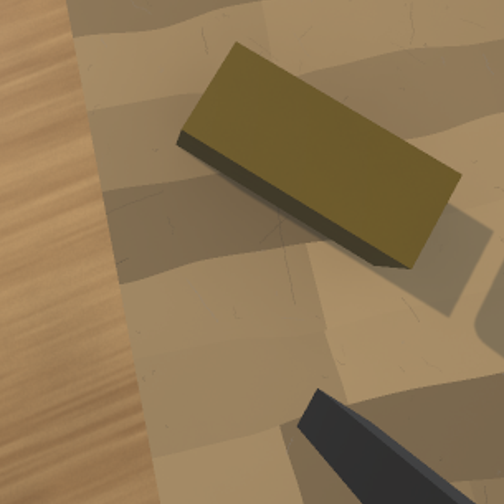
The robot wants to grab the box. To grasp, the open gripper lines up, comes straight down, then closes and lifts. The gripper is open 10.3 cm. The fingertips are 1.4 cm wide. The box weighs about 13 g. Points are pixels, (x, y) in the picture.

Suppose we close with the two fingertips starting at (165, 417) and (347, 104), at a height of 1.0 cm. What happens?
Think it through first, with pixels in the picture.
Way in: clear.
The fingers overlap it by 1.6 cm from their tips.
Width at the pads: 2.8 cm
Once gripped, the pads press on it head-on.
Weight: about 13 g
Center of mass: (307, 158), 0.3 cm horizontally from the middle of where it's gripped
The pads can hold that.
Answer: It's held firmly, and lifts cleanly.
